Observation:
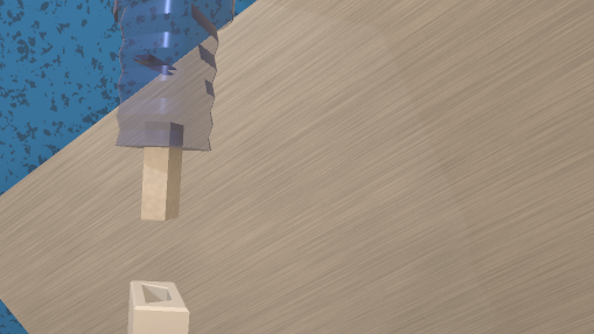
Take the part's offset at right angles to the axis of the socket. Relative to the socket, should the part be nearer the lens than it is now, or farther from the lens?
Farther

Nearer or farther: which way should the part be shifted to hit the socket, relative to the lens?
Farther

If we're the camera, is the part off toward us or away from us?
toward us
